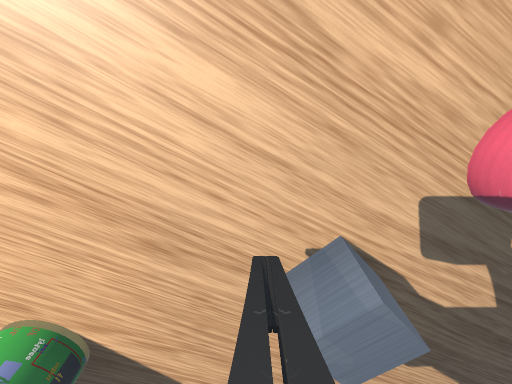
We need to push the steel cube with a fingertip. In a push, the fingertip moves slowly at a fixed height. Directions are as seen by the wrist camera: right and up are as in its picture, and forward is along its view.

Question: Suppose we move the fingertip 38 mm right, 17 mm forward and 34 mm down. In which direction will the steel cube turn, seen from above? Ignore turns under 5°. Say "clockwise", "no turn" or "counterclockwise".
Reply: no turn

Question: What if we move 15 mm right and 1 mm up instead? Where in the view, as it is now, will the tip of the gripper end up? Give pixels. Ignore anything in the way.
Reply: (298, 255)

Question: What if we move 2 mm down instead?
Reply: (265, 263)
